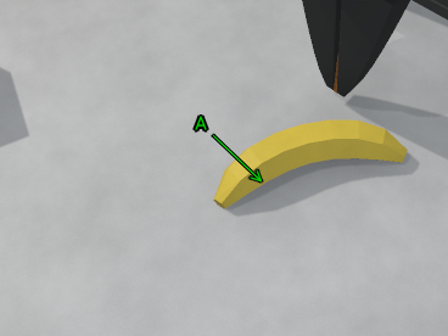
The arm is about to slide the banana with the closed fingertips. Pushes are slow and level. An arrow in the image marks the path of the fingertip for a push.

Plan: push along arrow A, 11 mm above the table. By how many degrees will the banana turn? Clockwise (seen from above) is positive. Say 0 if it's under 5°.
-23
